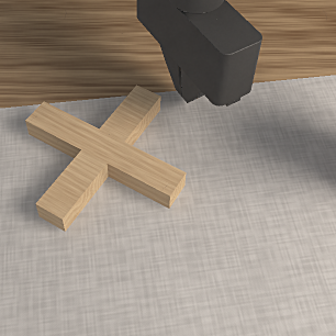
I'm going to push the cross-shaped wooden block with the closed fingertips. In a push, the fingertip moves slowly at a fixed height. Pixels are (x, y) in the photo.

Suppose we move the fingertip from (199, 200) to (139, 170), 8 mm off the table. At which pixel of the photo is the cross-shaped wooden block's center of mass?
(103, 152)

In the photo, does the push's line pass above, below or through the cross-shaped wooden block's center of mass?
Through it

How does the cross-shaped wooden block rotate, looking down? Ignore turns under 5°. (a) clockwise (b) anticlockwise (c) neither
c
